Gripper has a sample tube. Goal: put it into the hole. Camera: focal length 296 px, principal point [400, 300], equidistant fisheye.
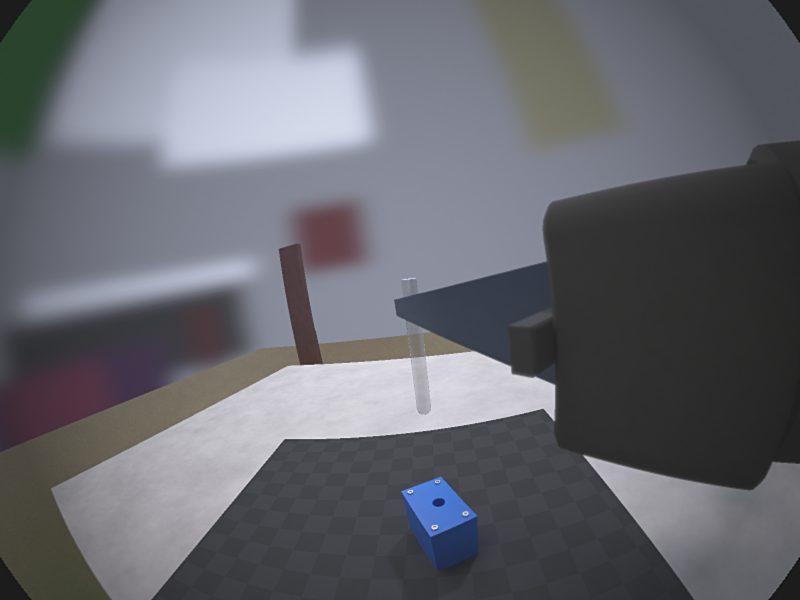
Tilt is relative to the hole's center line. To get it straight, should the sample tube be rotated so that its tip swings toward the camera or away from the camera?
Toward the camera

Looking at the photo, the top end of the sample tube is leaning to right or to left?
right

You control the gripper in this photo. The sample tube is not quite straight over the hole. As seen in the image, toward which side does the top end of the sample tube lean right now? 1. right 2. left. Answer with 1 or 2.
1
